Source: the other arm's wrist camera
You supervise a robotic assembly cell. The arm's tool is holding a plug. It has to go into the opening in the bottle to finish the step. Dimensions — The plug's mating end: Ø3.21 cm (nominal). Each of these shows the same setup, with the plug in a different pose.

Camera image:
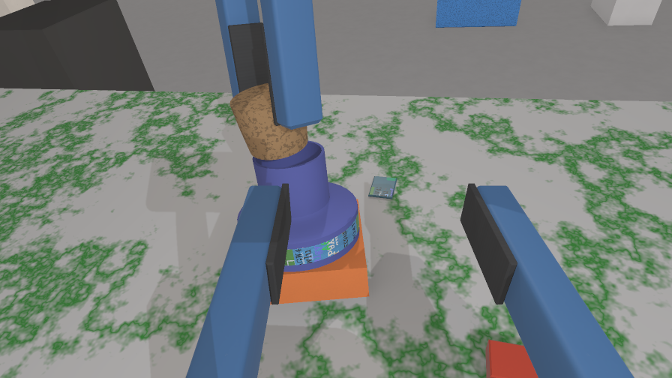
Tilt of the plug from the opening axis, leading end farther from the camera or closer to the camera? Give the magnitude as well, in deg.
7 degrees farther

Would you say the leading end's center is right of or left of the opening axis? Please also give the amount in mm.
3.9 mm left

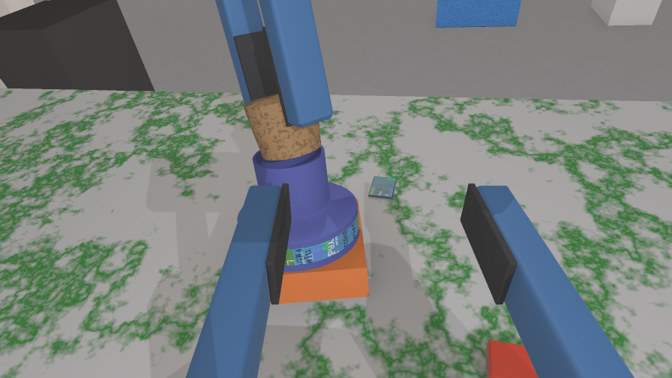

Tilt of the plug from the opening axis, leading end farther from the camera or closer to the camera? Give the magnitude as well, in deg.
7 degrees closer

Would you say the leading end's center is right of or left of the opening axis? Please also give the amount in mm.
2.0 mm right

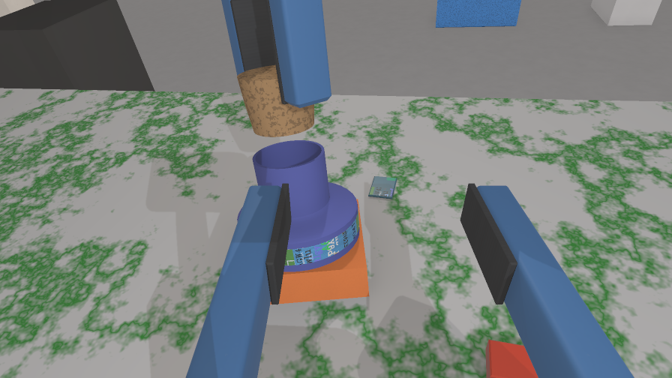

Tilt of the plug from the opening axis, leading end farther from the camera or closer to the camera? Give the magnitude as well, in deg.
0 degrees

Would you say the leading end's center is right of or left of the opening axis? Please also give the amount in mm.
0.0 mm

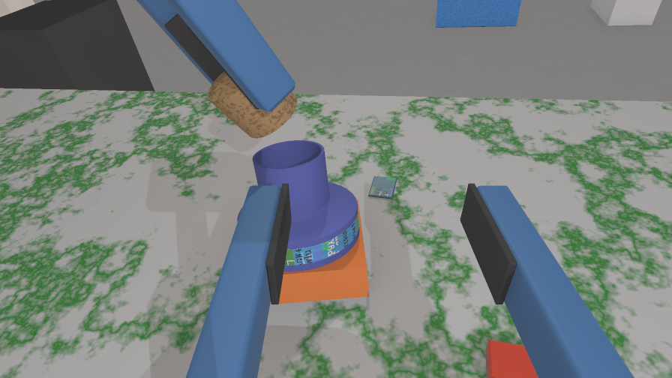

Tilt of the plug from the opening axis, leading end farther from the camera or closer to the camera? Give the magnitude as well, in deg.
13 degrees farther

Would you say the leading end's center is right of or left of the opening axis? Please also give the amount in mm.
4.9 mm left

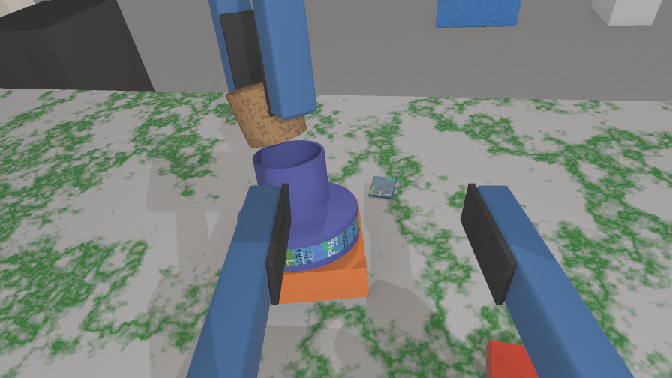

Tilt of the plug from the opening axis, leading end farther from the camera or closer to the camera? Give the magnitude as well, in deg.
7 degrees closer

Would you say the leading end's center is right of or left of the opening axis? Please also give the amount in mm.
3.7 mm left

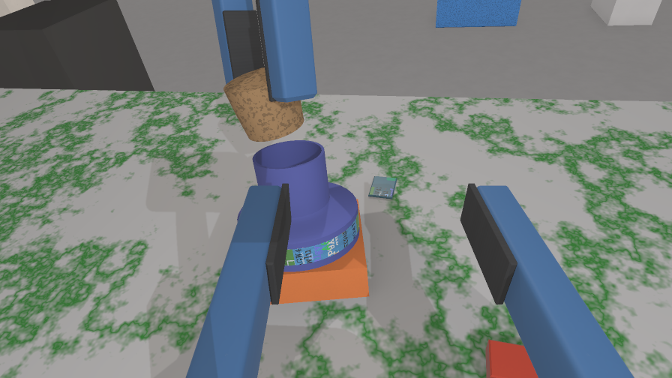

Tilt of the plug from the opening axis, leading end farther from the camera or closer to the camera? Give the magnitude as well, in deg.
4 degrees farther

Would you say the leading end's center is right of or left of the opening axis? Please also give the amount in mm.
4.0 mm left

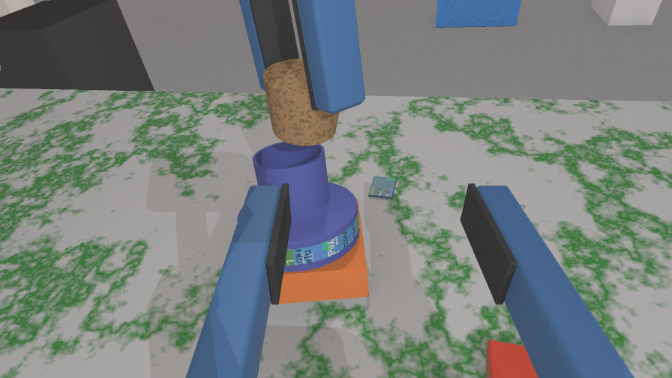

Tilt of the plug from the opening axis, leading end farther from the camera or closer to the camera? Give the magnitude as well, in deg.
15 degrees farther

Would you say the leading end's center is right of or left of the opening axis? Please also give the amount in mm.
9.4 mm right

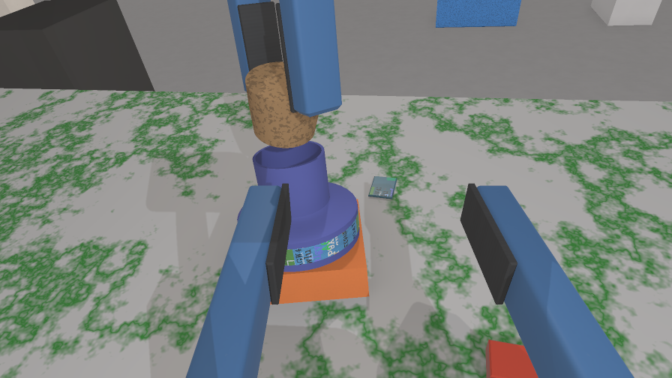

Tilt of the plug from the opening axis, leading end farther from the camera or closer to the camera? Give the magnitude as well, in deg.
19 degrees farther

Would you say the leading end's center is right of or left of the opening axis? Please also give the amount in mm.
0.0 mm
